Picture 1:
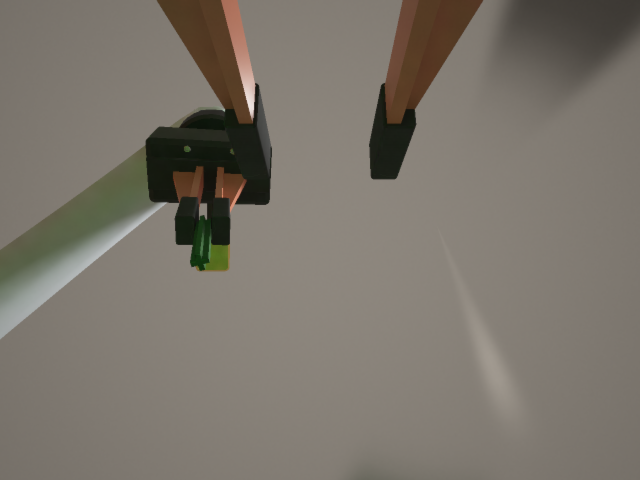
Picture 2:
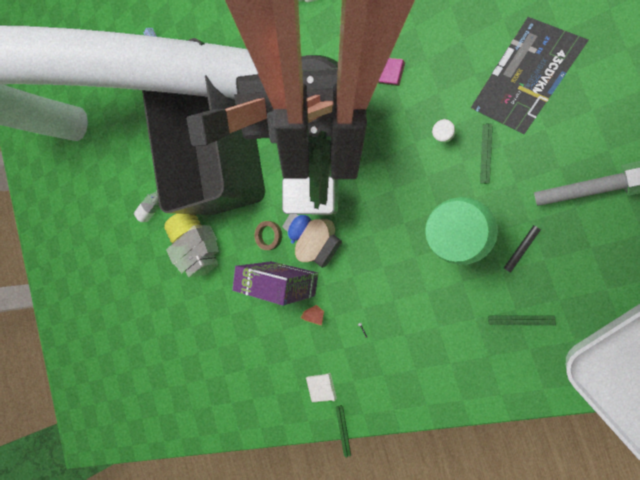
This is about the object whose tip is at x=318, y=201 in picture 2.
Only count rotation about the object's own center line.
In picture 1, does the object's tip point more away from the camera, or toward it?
toward
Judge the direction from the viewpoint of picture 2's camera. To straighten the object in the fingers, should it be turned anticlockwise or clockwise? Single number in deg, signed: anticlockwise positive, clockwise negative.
+15.5
